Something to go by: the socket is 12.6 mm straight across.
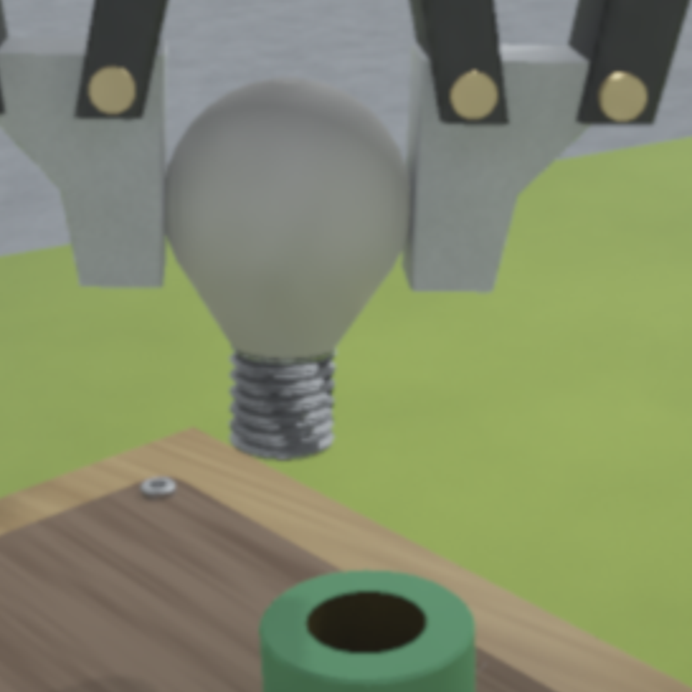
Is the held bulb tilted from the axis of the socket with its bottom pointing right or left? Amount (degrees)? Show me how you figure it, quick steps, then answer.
Bottom at (280,443)
30 mm back along its center line: (287,180)
If it were straight, that would be at (266,187)
The difference has a component of 20.2 px right
At about 9.41 px/mm, that's 20.2 / 9.41 = 2.1 mm
Its upper end leans asin(2.1 / 30) = 4° that way, so its bottom points left
So: Left, 4°
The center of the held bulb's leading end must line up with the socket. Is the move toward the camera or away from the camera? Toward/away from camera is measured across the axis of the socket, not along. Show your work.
Bottom at (280,443), socket at (366,621)
Gap along the axis ≈ 10.6 mm
Pushed straight in, it lands at (285,526)
Its miss has a component of 98.0 px away from the camera
Scale that way ≈ 4.57 px/mm
Offset = 98.0 / 4.57 = 21.4 mm
So: Toward
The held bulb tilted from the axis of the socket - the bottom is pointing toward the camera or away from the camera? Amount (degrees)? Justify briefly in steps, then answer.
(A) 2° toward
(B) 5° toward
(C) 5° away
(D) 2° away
If it were straight, the held bulb would be seen about 64° from end-on
It's seen about 69° from end-on
Its upper end leans 69 - 64 = 5° away from the camera, so its bottom points toward the camera
So: B
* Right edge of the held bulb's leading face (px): (331,444)
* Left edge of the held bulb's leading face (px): (229,442)
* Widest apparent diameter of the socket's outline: 122 px
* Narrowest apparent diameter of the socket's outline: 63 px
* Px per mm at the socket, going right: 9.7
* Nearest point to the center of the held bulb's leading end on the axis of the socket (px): (363,531)
